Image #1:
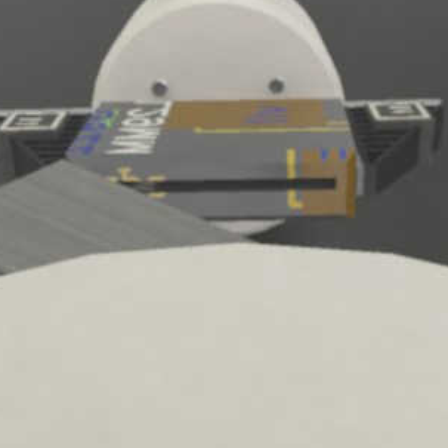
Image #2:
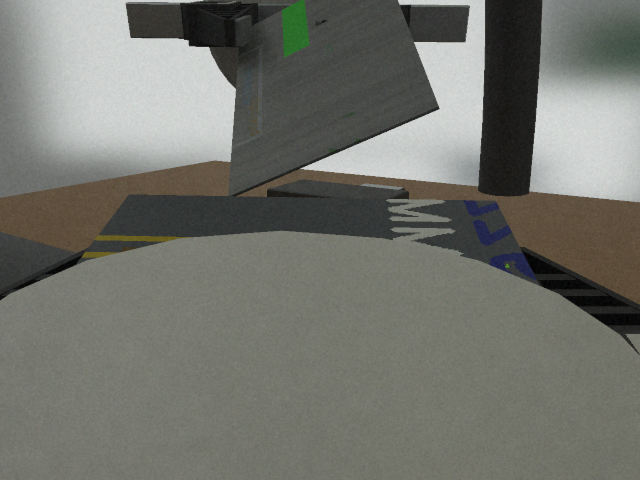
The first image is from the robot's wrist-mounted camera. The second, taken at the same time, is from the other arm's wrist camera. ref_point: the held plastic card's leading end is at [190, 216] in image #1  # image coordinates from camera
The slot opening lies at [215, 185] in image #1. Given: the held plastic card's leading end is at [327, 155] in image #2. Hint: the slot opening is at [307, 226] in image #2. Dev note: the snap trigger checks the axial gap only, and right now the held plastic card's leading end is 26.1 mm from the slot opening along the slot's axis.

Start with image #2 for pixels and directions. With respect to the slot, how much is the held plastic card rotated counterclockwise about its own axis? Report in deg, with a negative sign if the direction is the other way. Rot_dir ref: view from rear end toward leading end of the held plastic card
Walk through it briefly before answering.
Across its leading end, its midline runs from [233, 196] to [433, 110]
Matched to the slot, that would run from [216, 160] to [436, 151]
So it's rolled about 26° clockwise
Answer: -26
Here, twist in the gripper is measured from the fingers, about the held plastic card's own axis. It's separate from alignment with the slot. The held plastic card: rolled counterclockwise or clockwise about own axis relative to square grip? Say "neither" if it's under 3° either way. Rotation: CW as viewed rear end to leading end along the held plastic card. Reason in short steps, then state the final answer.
Across its leading end, its midline runs from [233, 196] to [433, 110]
Square in the fingers, that would run from [217, 162] to [437, 149]
So it's rolled about 25° clockwise
Answer: Clockwise
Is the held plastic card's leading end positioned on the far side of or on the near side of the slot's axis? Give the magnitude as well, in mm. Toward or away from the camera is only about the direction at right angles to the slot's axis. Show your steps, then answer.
Image #2: leading end at [327, 155], slot at [307, 226]
Image #1: leading end at [190, 216], slot at [215, 185]
Let g be the gap along the axis, d the offset away from image #2's camera, and s the offset to the right in image #2
s ≈ 2.9 mm
In image #2 it looks 16.9 mm out along the axis: 0.51 g - 0.86 d + 0.02 s = 16.9
In image #1 it looks 6.9 mm out along the axis: 0.37 g + 0.89 d + 0.26 s = 6.9
Solving: g = 26.3 mm, d = -4.0 mm
Answer: Near side, 4.0 mm
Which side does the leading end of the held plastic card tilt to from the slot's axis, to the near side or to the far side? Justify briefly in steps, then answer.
Leading end at [327, 155]
50 mm back along its center line: [314, 49]
If it were straight, that would be at [332, 92]
The difference has a component of 43.1 px to the near side
At about 3.34 px/mm, that's 43.1 / 3.34 = 12.9 mm
Its rear end leans asin(12.9 / 50) = 15° that way, so its leading end points to the far side
Answer: Far side
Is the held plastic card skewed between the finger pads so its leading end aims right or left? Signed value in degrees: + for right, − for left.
8
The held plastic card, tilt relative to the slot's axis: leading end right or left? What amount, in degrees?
Right, 7°
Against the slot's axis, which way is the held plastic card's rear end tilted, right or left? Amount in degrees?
Left, 7°
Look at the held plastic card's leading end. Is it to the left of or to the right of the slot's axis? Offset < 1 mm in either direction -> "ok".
Right
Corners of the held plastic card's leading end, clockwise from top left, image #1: [69, 162], [306, 263], [304, 267], [67, 166]
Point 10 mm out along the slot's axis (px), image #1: [212, 202]
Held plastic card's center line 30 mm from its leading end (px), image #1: [191, 242]
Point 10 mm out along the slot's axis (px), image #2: [310, 202]
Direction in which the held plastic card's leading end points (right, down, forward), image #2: [0.07, 0.73, -0.68]
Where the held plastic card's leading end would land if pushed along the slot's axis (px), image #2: [324, 209]
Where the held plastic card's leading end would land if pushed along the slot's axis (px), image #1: [200, 170]
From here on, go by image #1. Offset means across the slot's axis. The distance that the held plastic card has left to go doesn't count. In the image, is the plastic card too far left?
Yes
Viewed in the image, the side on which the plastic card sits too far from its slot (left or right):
Left
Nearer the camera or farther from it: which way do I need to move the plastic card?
Farther from it.
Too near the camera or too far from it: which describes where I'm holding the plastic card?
Too near the camera.
